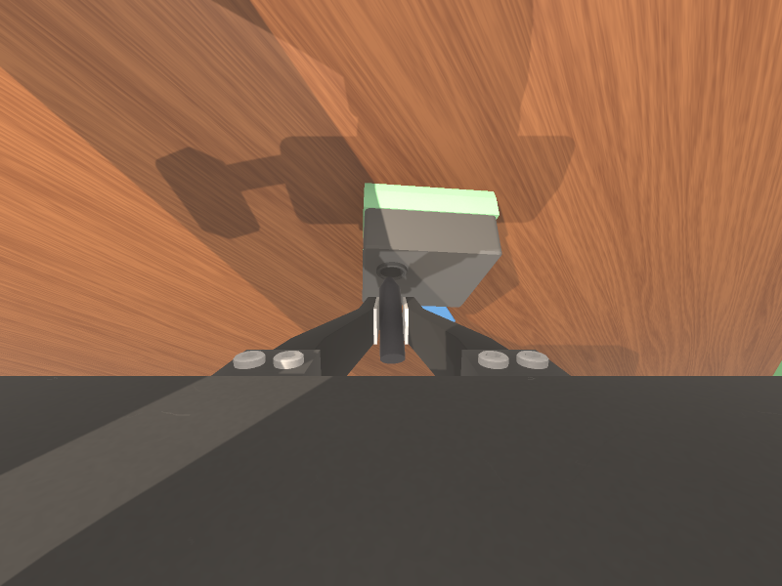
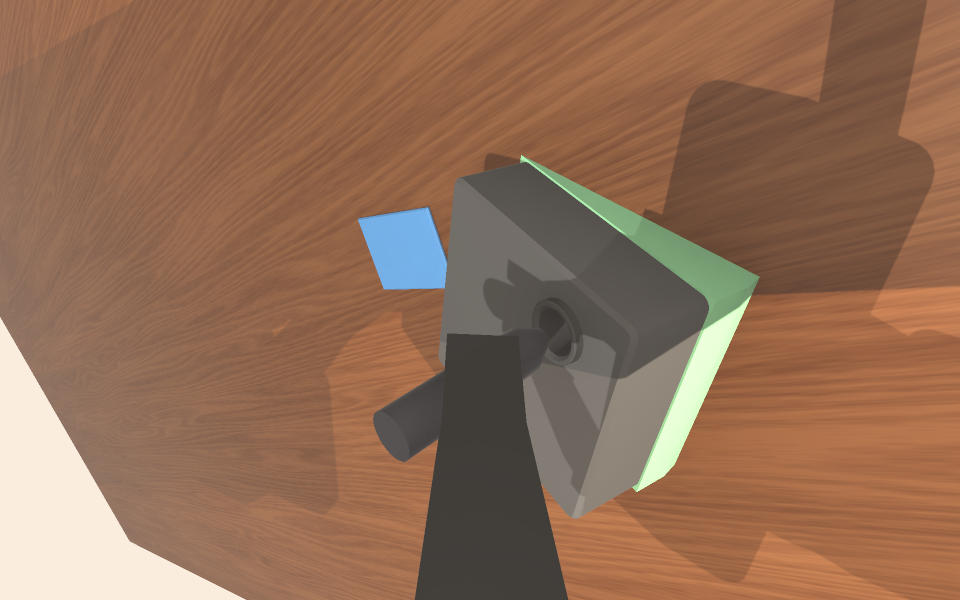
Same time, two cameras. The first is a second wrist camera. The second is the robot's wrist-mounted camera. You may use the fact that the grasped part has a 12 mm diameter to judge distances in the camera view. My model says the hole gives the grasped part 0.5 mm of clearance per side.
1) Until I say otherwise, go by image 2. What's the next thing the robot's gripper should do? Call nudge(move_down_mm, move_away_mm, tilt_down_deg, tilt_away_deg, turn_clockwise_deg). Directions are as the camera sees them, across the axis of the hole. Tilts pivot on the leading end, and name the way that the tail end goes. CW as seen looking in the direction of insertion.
nudge(-0.1, 2.1, -9, 6, 0)
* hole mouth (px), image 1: (391, 273)
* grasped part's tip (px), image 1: (389, 279)
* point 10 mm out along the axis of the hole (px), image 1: (391, 289)
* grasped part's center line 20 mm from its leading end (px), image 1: (390, 309)
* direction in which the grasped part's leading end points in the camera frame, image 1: [-0.04, -0.82, 0.58]
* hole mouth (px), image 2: (552, 333)
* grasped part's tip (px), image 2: (541, 337)
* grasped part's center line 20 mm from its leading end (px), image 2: (484, 375)
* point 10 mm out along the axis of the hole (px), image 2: (520, 346)
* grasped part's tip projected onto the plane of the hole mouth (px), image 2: (556, 332)
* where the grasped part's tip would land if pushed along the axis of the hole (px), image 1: (389, 272)

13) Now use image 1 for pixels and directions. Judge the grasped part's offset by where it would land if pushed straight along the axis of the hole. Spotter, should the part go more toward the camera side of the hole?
No
